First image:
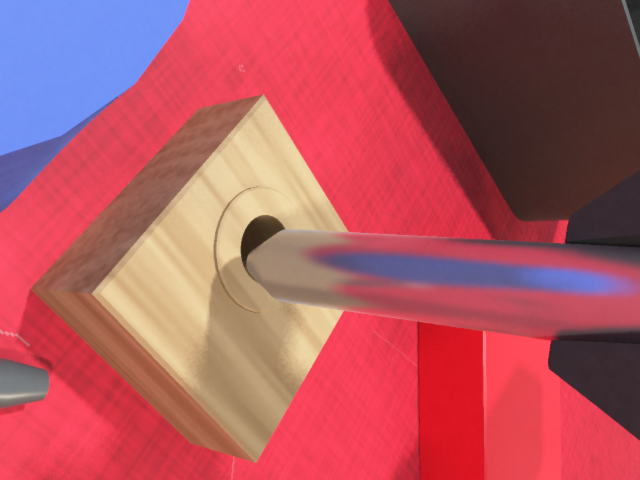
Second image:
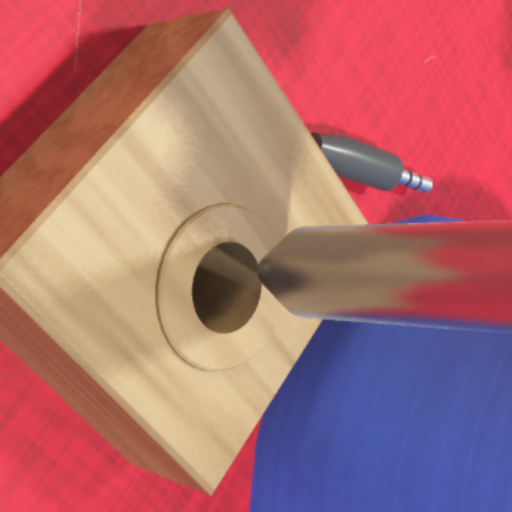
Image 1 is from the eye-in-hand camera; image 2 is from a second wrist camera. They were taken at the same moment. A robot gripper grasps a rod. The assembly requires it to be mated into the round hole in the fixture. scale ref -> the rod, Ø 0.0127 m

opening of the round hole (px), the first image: [266, 249]
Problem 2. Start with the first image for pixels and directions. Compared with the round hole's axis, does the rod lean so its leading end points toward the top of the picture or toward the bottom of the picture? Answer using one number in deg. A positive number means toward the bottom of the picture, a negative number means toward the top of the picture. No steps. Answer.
-3
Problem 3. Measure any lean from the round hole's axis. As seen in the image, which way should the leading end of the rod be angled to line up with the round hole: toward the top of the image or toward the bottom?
bottom
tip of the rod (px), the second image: [270, 270]
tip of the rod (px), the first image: [255, 262]
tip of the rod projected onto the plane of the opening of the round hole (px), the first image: [244, 262]
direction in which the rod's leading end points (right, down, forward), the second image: [-0.69, 0.05, 0.72]
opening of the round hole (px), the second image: [228, 287]
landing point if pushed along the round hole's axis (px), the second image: [256, 269]
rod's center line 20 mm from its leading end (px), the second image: [372, 273]
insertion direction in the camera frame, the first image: [-0.76, 0.01, 0.65]
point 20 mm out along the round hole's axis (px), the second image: [330, 301]
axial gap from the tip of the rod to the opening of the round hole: 2.9 mm
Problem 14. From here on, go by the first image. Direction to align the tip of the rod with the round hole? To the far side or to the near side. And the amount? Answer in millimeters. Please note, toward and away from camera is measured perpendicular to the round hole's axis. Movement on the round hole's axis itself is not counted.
5.5 mm to the far side
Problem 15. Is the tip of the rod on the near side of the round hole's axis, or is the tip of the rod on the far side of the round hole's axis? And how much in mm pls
5.5 mm to the near side
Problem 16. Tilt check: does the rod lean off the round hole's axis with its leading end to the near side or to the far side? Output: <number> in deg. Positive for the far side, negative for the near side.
-2
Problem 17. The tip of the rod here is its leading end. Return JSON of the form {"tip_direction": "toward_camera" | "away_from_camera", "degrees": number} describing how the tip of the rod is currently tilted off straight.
{"tip_direction": "toward_camera", "degrees": 2}
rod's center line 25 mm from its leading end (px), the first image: [369, 273]
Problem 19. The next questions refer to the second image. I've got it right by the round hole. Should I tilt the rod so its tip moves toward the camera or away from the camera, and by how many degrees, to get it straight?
Tip toward the camera, 2°
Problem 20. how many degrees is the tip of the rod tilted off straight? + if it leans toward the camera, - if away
-2°
